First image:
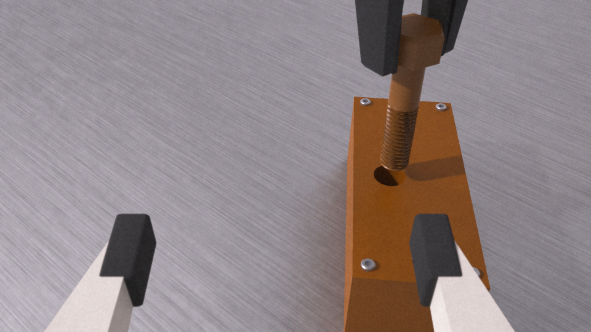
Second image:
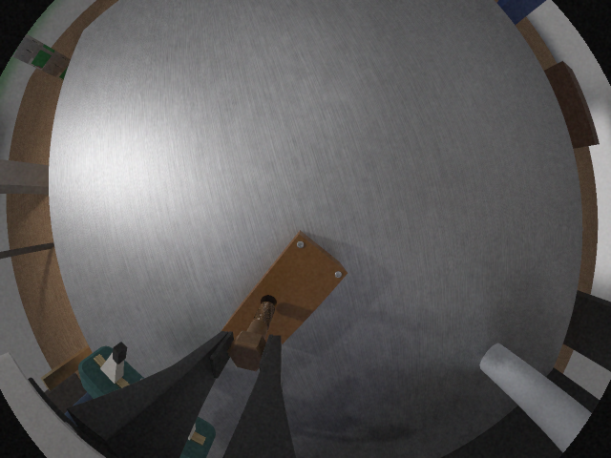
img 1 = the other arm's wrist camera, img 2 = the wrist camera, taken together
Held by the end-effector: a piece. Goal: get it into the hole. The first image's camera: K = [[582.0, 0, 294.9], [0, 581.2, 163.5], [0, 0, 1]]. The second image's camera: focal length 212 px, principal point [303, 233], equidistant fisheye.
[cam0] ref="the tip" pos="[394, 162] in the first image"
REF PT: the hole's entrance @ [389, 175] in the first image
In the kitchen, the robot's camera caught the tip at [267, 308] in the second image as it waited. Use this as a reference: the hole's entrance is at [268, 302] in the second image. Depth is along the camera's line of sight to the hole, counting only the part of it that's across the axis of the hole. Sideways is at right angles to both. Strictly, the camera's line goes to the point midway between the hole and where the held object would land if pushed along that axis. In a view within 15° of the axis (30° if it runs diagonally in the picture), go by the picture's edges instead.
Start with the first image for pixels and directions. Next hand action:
Move the piece 1.0 mm to the left and 0.6 mm further from the camera. Then push it straight in.
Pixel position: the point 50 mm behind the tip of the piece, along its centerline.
[410, 56]
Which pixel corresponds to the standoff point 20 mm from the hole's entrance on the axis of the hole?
[396, 138]
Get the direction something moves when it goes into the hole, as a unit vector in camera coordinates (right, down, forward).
[-0.03, 0.76, 0.65]
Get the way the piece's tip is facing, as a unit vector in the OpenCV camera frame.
[-0.01, 0.75, 0.66]
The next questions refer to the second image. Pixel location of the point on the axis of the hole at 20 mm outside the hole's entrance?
[264, 313]
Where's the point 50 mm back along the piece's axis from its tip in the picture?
[251, 345]
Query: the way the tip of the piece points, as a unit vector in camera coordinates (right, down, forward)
[0.02, -0.09, 1.00]
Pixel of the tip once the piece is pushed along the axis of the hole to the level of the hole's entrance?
[269, 303]
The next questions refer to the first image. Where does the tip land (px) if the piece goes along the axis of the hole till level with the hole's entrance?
[391, 176]
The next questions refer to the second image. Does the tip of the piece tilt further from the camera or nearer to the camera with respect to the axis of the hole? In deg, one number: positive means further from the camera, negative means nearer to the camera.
-1
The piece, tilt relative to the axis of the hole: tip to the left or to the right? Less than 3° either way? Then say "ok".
ok
